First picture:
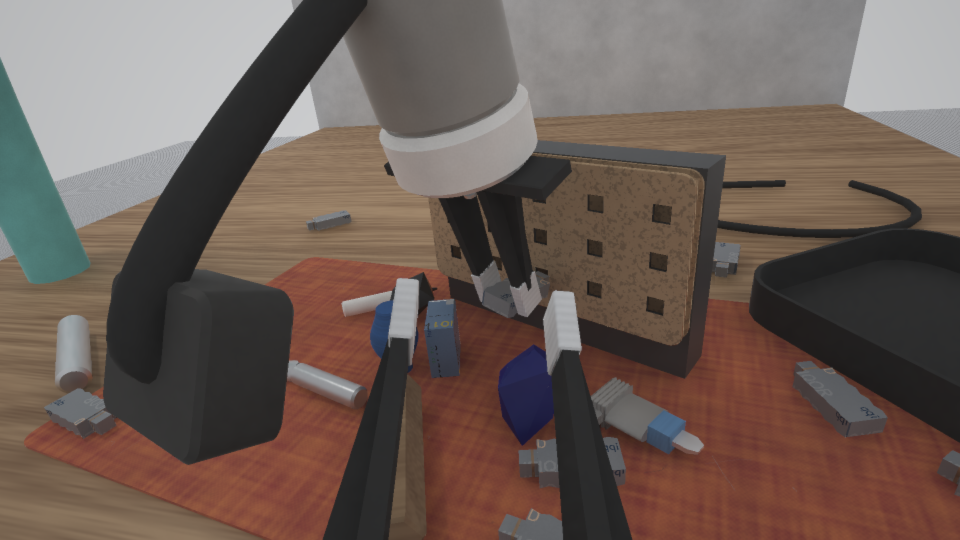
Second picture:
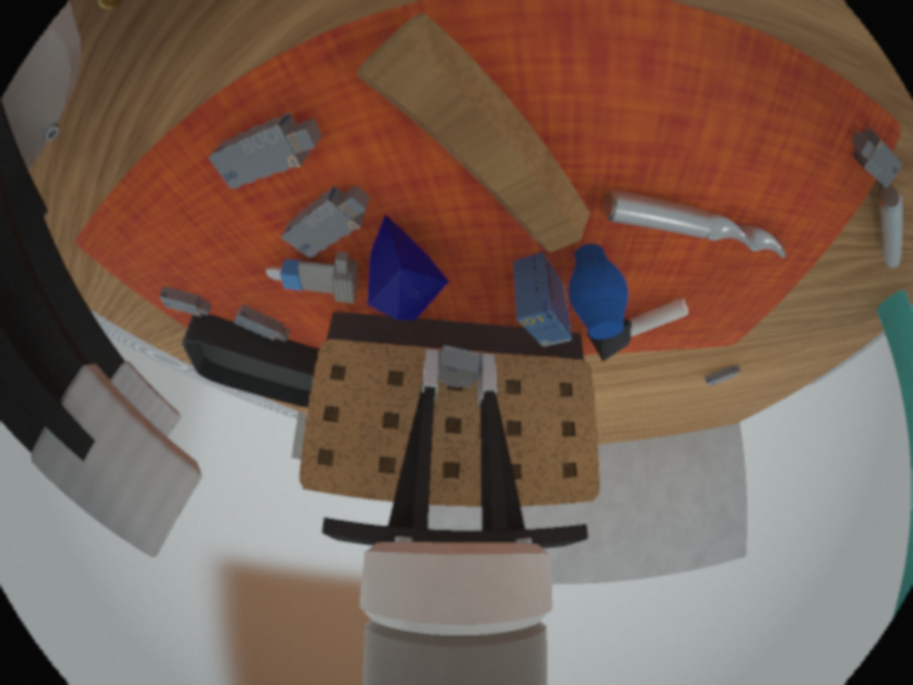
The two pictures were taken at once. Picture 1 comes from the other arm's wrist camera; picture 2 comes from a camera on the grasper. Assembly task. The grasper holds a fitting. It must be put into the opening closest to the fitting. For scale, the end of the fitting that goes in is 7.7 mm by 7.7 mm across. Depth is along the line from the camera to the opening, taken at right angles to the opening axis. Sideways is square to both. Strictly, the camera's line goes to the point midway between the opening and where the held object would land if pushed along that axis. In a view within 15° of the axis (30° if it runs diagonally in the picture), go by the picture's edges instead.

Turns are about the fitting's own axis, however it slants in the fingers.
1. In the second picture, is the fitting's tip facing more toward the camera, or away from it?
away
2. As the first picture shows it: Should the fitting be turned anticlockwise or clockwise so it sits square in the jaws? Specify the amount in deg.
8.7 degrees anticlockwise
